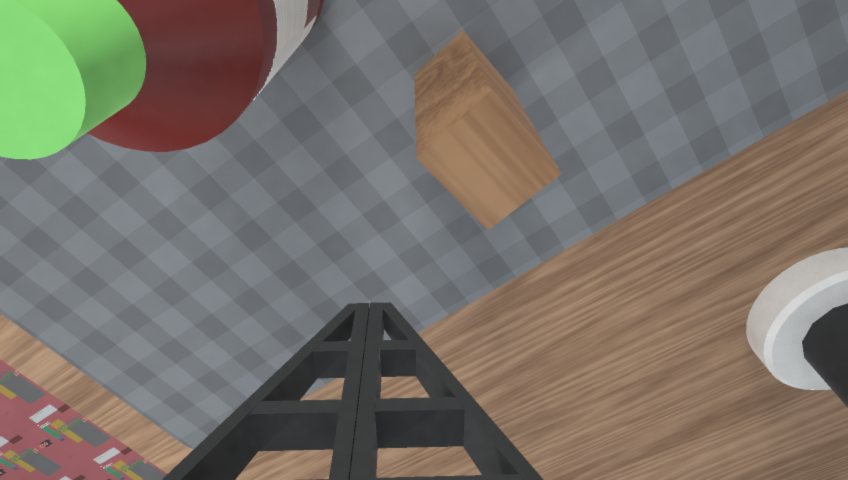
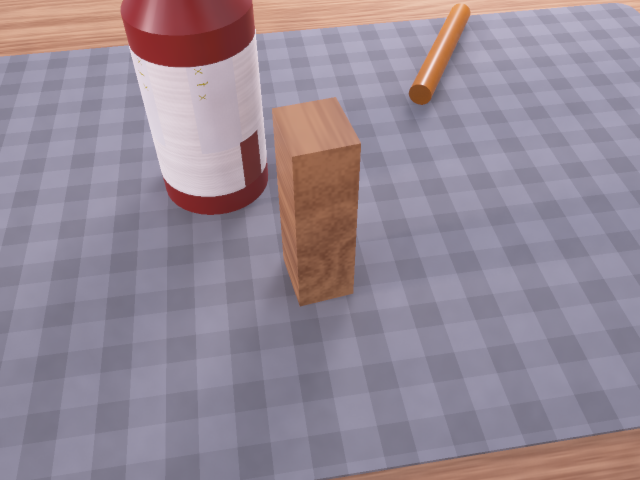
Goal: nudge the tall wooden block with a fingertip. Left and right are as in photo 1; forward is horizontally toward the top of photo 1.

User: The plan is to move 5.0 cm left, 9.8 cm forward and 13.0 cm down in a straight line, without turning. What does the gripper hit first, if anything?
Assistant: The bottle
